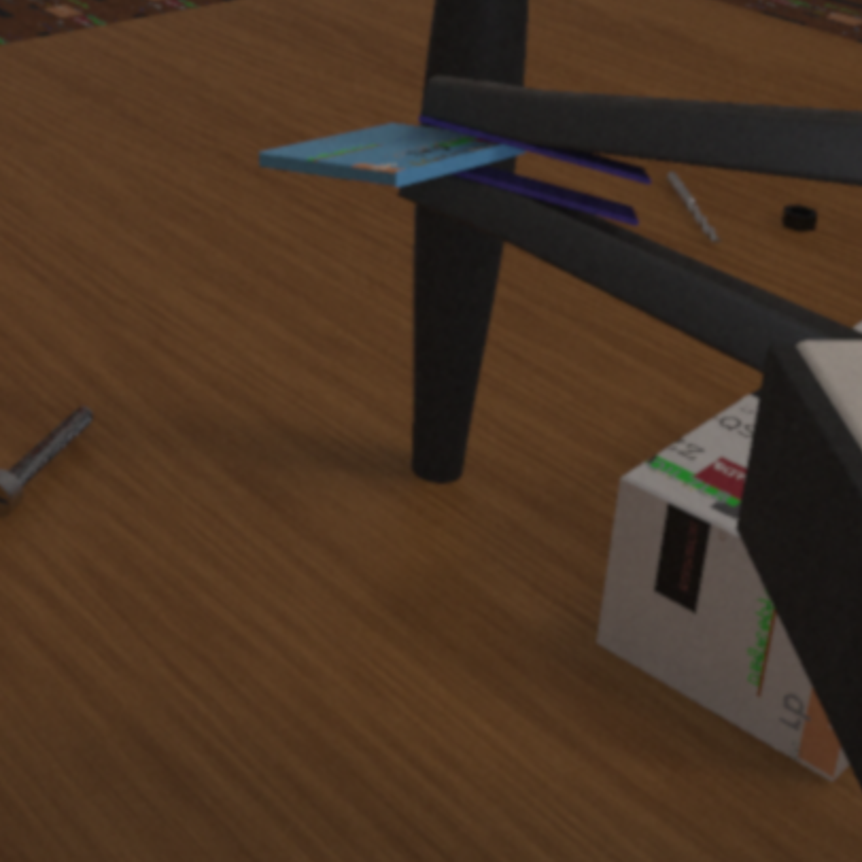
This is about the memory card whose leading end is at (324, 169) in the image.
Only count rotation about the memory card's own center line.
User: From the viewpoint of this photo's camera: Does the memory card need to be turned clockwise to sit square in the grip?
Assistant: yes
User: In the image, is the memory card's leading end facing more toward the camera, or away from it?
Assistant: toward
